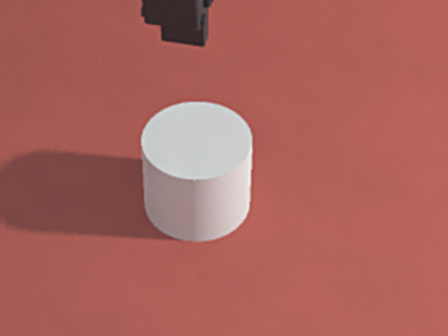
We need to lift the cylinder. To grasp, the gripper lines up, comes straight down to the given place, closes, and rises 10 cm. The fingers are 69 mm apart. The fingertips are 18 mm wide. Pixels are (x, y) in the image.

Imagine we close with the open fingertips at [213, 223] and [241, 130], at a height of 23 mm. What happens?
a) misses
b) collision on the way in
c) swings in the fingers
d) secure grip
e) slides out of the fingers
d
